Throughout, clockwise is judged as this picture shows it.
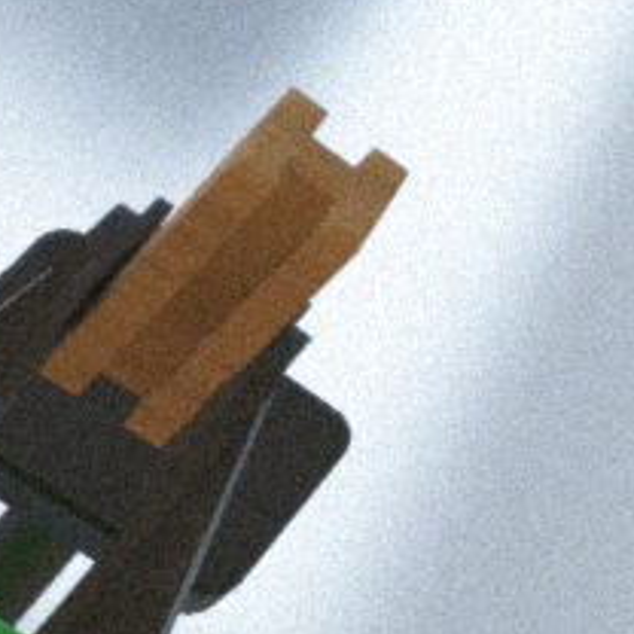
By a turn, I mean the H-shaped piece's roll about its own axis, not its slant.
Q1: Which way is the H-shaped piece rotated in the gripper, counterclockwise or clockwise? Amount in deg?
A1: counterclockwise, 6 deg
